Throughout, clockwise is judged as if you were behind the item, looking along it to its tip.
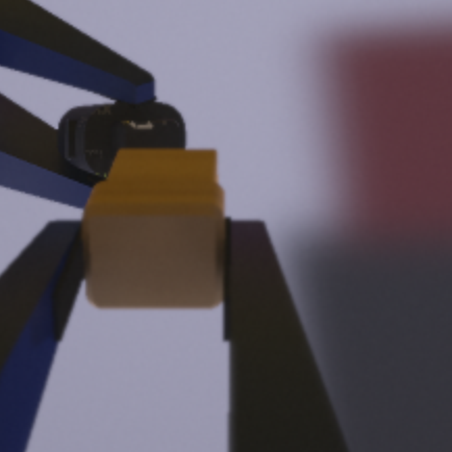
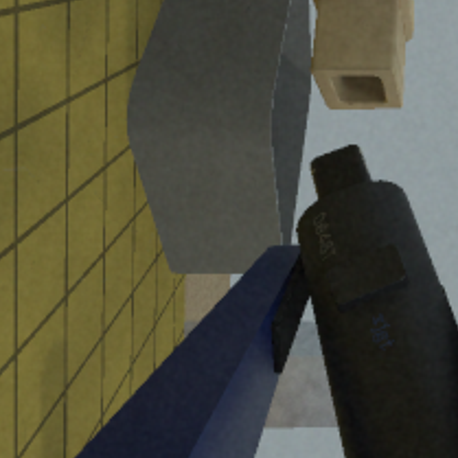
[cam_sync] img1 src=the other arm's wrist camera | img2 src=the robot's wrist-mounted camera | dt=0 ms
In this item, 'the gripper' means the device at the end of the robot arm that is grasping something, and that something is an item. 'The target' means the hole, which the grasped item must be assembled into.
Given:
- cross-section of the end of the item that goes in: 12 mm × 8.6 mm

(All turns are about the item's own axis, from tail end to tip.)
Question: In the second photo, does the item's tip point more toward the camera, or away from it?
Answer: Away
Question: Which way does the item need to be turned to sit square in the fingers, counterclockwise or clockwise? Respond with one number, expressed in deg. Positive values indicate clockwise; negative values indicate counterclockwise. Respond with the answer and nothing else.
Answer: +8
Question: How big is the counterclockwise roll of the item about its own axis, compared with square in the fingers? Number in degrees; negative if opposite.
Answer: +8
